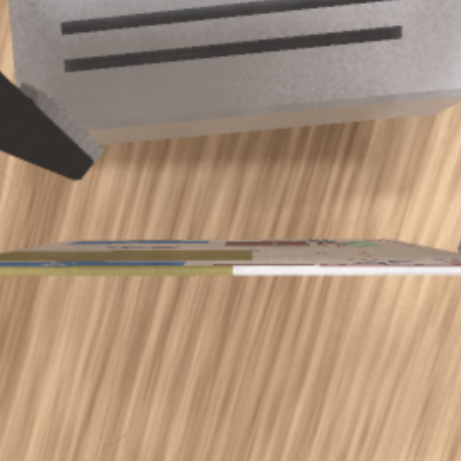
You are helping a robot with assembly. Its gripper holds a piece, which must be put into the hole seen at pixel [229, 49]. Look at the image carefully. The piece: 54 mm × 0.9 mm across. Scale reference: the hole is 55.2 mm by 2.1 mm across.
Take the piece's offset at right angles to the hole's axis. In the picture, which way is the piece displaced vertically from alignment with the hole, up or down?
Down
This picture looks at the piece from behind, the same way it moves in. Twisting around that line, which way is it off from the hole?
Clockwise.
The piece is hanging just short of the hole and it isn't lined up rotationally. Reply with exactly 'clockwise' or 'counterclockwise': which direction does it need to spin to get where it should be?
counterclockwise
